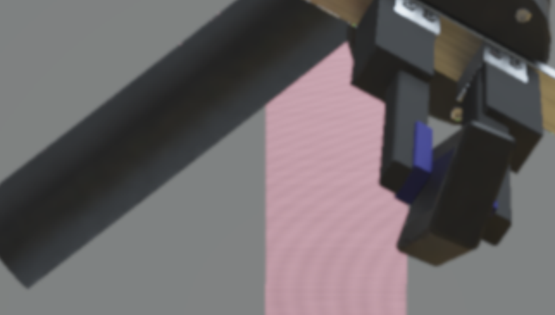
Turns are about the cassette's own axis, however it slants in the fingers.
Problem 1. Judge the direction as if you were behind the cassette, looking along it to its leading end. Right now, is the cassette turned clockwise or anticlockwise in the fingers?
Clockwise

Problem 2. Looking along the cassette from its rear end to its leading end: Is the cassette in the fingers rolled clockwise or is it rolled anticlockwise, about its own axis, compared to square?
Clockwise
